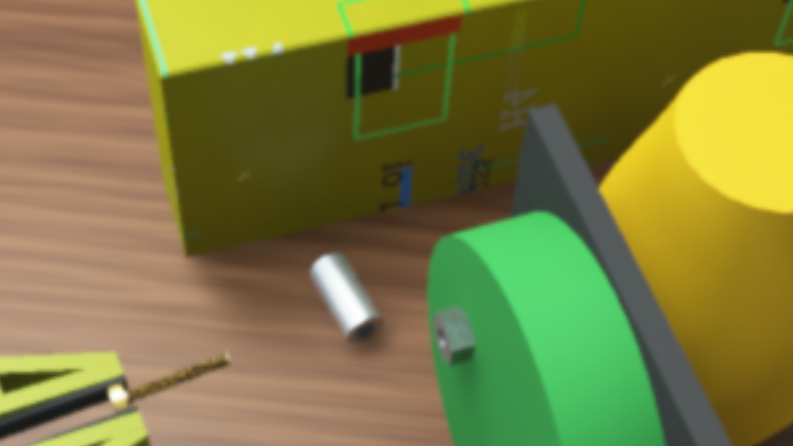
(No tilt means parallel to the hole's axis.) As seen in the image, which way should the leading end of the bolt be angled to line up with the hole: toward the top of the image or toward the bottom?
bottom

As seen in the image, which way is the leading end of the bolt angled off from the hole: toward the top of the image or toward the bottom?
top

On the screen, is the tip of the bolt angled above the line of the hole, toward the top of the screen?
Yes

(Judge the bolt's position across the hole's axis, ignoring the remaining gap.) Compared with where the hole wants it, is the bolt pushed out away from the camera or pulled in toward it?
Pushed out

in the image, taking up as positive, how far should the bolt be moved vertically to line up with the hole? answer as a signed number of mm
-7.1 mm
